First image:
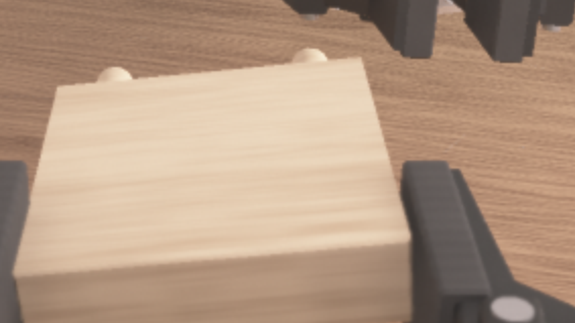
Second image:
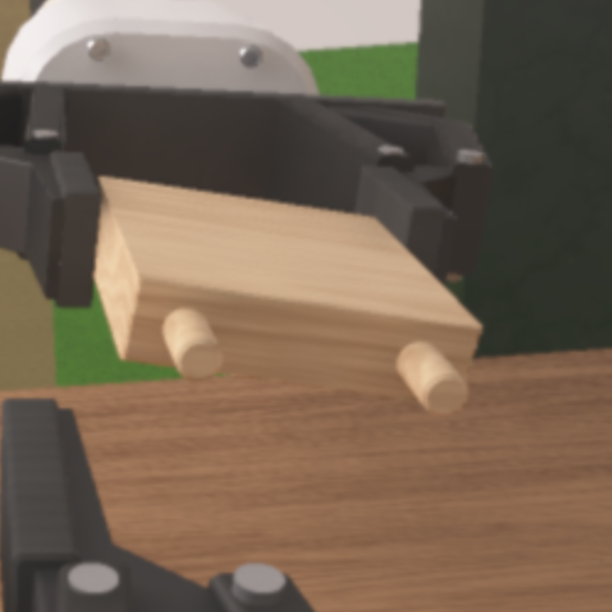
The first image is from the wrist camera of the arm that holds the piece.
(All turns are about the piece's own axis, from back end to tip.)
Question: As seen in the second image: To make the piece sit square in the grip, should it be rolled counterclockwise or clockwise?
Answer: Counterclockwise
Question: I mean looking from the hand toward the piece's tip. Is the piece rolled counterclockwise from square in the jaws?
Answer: Yes
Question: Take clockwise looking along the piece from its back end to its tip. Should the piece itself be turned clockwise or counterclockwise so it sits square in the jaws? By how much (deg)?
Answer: Clockwise, 6°
